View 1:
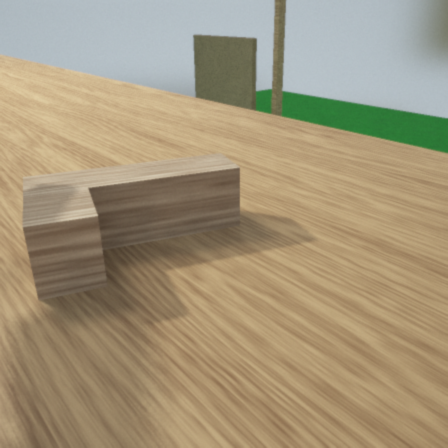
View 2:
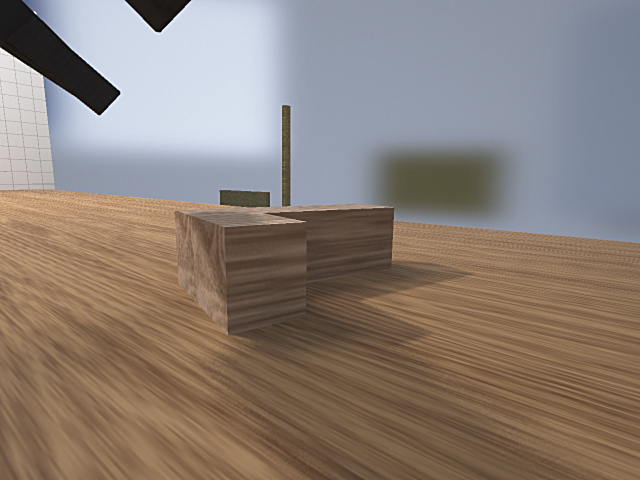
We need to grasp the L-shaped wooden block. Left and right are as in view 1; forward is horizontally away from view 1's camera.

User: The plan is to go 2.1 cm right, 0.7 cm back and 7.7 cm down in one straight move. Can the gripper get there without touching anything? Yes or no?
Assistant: No
